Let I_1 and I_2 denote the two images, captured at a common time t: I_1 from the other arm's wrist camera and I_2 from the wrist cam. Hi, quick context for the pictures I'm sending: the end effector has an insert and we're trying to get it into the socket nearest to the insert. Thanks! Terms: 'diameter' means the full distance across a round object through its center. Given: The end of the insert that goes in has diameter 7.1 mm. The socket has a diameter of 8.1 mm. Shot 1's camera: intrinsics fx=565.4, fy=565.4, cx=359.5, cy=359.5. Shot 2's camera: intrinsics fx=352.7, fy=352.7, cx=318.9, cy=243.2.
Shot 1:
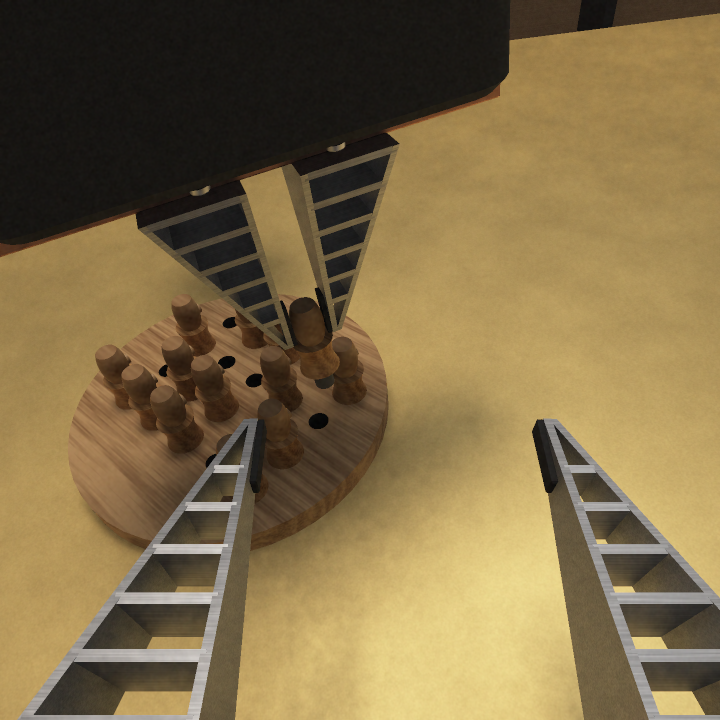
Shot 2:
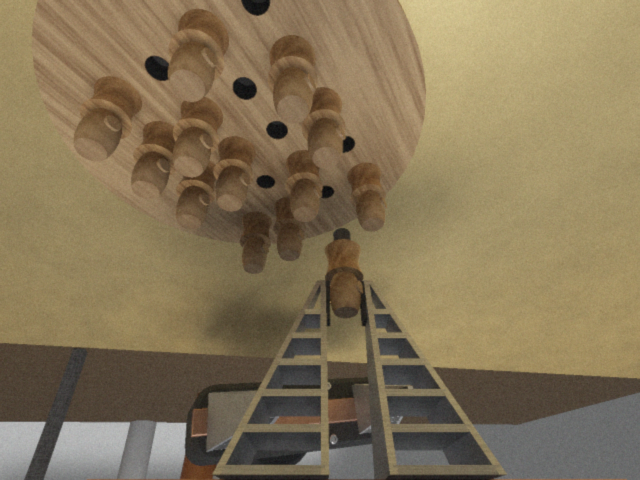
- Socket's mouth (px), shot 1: [318, 421]
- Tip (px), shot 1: [325, 382]
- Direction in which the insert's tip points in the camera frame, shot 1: [0.16, 0.71, 0.69]
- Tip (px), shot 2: [341, 233]
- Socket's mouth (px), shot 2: [325, 192]
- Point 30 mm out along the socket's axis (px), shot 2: [329, 246]
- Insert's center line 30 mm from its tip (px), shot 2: [345, 295]
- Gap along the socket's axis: 22.4 mm
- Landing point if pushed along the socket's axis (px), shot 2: [337, 194]
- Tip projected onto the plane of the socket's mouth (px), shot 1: [333, 419]
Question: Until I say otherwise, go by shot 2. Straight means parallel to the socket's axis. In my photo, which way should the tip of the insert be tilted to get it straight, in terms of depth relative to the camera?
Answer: Toward the camera
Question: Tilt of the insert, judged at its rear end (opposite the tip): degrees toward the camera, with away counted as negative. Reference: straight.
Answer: 3°
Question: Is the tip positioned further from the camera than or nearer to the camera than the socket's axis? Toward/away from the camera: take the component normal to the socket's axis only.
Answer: Further
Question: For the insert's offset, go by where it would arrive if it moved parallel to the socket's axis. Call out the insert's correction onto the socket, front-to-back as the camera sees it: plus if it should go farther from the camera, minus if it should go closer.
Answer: -2.3 mm
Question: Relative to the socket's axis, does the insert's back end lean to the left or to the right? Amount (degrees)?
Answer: Left, 2 degrees
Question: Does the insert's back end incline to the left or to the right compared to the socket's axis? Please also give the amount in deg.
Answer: Left, 2 degrees
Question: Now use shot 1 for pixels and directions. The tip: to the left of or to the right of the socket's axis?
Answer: Right
